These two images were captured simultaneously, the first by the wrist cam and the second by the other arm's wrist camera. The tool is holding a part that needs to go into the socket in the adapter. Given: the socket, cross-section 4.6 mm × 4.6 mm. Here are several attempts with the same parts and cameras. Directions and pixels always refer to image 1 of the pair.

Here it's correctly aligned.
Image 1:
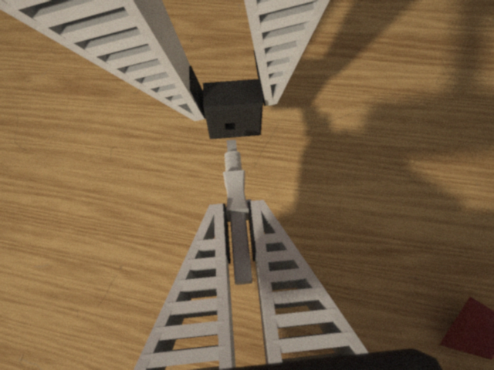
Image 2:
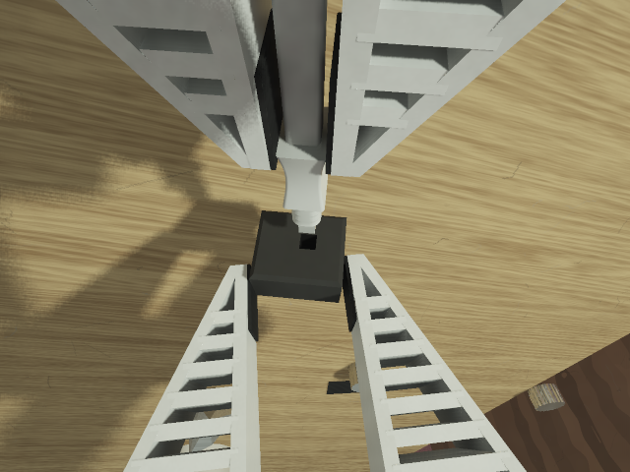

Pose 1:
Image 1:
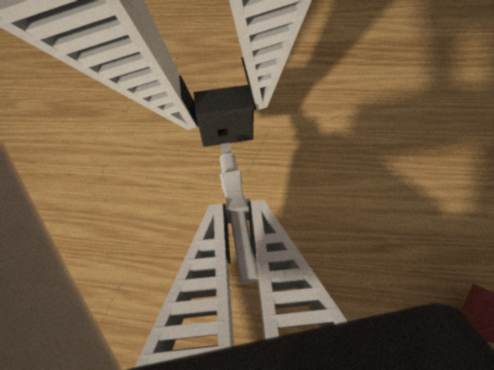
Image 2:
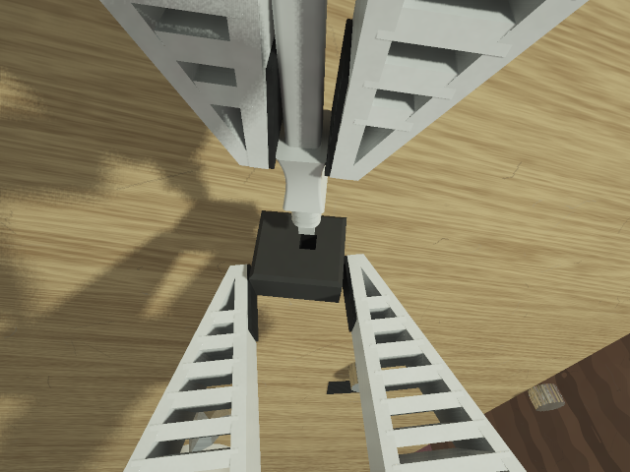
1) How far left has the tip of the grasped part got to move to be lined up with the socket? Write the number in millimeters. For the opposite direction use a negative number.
0
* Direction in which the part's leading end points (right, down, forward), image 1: [-0.18, -0.83, 0.52]

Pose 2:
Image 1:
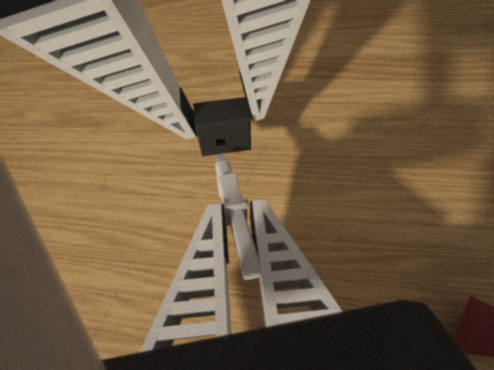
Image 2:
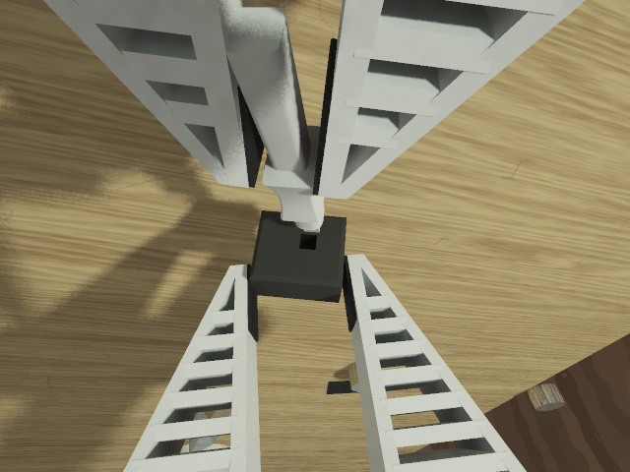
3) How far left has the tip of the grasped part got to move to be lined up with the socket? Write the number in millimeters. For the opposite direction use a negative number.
-1
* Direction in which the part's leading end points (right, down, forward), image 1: [-0.24, -0.70, 0.67]

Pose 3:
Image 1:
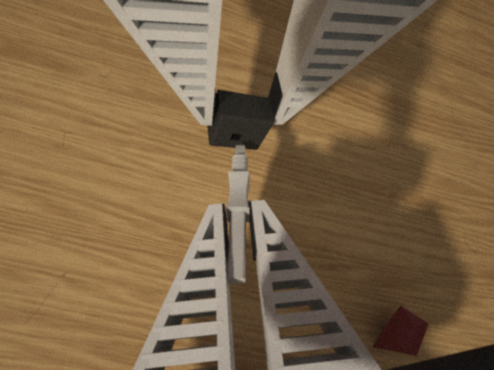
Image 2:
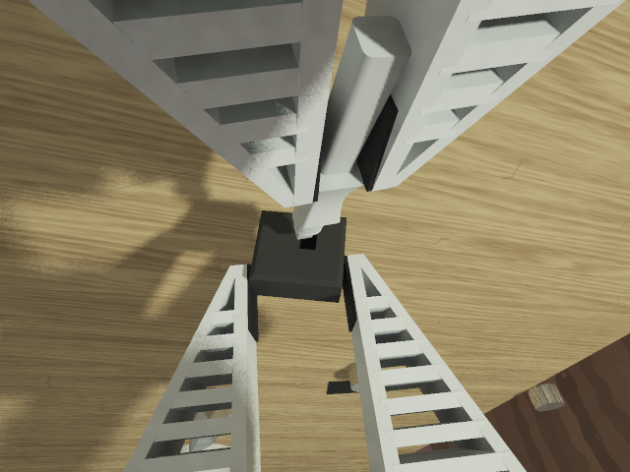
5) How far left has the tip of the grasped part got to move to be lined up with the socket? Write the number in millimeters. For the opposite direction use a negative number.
1
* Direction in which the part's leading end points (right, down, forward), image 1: [0.01, -0.82, 0.58]

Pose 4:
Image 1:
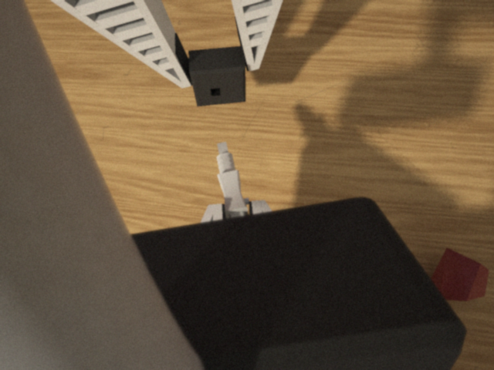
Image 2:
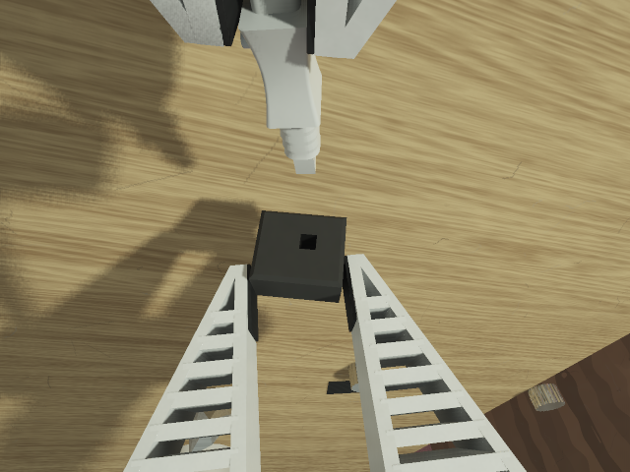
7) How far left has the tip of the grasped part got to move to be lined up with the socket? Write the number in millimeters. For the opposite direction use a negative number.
0
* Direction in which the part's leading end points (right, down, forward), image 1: [-0.21, -0.84, 0.49]
